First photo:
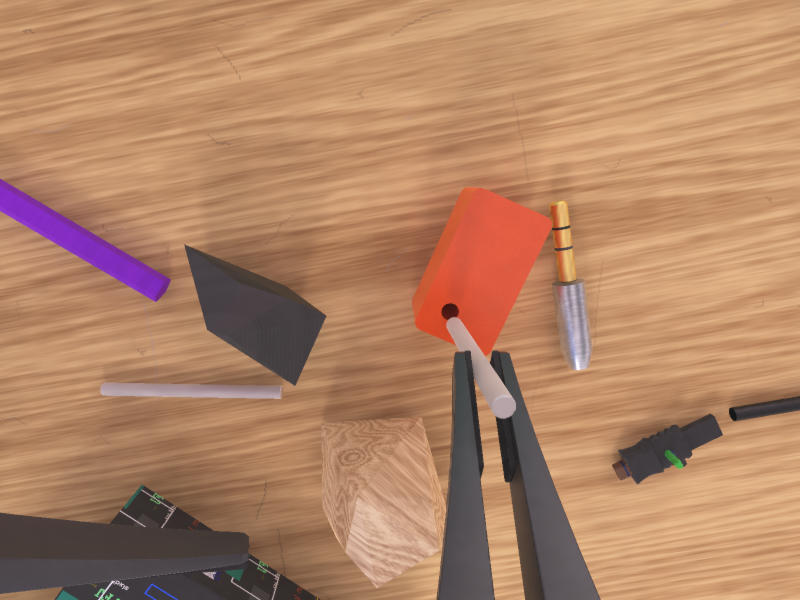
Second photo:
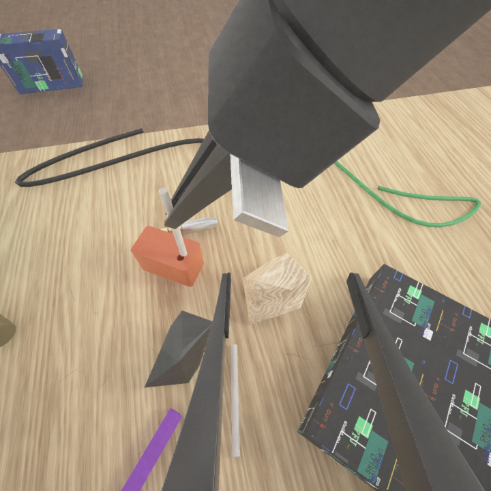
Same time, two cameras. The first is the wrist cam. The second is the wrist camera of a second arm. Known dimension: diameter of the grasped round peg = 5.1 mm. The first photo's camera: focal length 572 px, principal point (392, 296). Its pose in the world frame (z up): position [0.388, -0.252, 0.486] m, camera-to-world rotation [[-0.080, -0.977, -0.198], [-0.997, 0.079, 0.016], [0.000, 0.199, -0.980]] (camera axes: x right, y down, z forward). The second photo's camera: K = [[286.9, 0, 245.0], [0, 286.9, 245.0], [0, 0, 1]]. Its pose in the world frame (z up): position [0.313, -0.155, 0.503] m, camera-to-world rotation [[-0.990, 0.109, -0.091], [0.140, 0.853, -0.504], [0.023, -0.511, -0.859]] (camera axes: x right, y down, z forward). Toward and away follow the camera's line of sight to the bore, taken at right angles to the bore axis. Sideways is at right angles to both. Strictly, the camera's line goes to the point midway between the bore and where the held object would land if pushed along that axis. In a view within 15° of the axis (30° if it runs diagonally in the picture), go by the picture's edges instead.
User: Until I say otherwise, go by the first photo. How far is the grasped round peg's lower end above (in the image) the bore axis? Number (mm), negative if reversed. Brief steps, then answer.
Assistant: Leading end at (454, 324), bore at (450, 311)
Gap along the axis ≈ 4.0 mm
Pushed straight in, it lands at (452, 321)
Its miss has a component of 9.8 px toward the bottom of the picture
Scale that way ≈ 2.97 px/mm
Offset = 9.8 / 2.97 = 3.3 mm
Answer: -3.3

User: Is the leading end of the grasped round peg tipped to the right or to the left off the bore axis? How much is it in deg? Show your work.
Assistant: Leading end at (454, 324)
50 mm back along its center line: (484, 375)
If it were straight, that would be at (476, 377)
The difference has a component of 8.0 px to the right
At about 4.25 px/mm, that's 8.0 / 4.25 = 1.9 mm
Its tail end leans asin(1.9 / 50) = 2° that way, so its leading end points to the left
Answer: left, 2 deg
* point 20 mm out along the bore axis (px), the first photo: (456, 327)
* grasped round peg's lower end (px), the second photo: (183, 253)
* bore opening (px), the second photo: (180, 257)
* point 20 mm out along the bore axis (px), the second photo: (175, 244)
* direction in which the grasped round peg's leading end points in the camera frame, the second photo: [-0.01, 0.54, 0.84]
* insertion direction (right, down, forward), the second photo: [-0.02, 0.51, 0.86]
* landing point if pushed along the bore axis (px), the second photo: (184, 256)
